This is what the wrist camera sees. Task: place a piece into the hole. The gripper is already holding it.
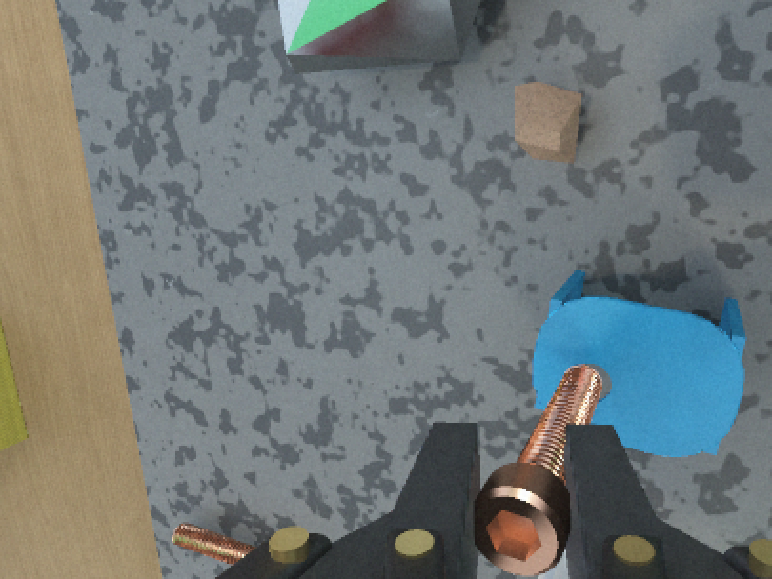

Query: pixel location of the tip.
(582,382)
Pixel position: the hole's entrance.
(590,383)
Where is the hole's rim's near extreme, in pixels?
(597,365)
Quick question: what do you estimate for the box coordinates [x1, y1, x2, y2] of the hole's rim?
[568, 363, 611, 402]
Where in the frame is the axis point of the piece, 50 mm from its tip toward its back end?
(531,496)
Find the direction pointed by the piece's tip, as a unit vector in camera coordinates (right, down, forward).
[0.34, -0.25, 0.91]
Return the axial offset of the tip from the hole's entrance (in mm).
7 mm
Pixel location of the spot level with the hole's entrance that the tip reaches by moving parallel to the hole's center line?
(587,371)
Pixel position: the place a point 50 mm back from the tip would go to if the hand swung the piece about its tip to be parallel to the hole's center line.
(531,496)
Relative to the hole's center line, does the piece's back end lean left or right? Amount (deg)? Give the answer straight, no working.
0°
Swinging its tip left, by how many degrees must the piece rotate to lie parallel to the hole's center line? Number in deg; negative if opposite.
0
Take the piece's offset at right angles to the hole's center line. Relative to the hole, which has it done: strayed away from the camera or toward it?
toward
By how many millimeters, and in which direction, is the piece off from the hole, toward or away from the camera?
3 mm toward the camera
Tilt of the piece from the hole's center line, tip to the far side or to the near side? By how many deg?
0°
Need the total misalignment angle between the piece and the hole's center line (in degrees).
0°
